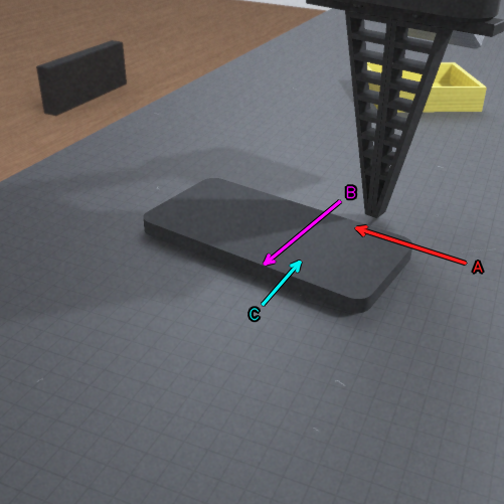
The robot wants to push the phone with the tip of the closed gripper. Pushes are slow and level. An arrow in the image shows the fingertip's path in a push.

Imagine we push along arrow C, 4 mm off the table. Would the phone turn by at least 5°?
Yes
